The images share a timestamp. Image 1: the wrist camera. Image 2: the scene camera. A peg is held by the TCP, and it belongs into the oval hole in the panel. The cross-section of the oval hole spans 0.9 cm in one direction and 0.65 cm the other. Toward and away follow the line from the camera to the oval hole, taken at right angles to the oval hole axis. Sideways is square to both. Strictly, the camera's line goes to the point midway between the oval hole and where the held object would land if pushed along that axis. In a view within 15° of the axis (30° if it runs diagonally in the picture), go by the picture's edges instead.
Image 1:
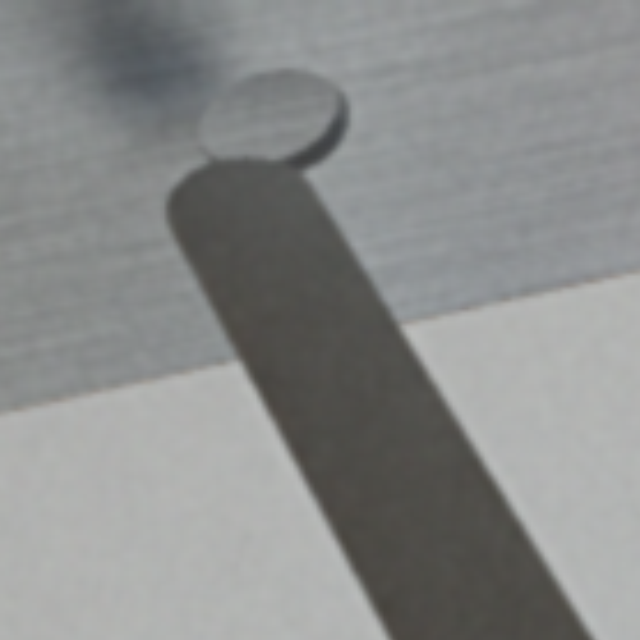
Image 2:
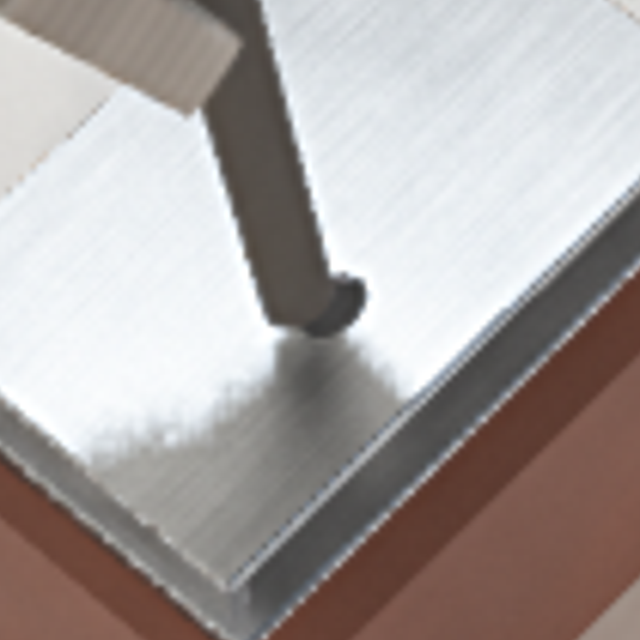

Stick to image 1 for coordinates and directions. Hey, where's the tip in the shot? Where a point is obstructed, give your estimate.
(243, 210)
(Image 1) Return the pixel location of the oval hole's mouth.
(275, 125)
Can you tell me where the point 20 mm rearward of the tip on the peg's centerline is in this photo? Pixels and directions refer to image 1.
(351, 397)
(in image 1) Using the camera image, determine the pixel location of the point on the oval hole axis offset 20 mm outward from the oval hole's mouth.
(396, 302)
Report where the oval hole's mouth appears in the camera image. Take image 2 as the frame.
(332, 305)
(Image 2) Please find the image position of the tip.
(298, 299)
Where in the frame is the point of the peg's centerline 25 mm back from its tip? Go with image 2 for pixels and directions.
(266, 186)
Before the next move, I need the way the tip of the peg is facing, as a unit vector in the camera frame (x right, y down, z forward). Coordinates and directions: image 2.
[0.06, 0.30, 0.95]
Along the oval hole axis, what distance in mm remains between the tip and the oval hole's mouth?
8 mm
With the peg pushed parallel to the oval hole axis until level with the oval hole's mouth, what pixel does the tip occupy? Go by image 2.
(304, 333)
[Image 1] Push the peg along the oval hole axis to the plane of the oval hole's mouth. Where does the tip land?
(199, 142)
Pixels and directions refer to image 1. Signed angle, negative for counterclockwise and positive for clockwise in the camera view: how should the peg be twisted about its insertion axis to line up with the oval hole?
-11°
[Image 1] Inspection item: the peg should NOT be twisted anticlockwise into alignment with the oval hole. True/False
False
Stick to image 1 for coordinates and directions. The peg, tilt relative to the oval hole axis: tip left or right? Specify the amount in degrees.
right, 1°
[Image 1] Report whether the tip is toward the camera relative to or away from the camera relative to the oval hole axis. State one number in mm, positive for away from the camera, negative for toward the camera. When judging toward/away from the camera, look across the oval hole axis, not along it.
-2
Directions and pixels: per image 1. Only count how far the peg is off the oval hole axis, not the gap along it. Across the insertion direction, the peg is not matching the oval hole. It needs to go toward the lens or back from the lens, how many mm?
Back from the lens, 2 mm.
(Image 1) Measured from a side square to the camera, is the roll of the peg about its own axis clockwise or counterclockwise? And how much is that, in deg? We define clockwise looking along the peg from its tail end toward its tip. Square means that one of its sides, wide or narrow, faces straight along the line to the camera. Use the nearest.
clockwise, 31°
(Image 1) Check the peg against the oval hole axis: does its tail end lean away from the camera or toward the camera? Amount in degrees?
toward, 2°
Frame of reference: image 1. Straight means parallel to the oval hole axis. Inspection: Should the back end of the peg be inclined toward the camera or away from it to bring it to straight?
The back end should be inclined 2° away from the camera.
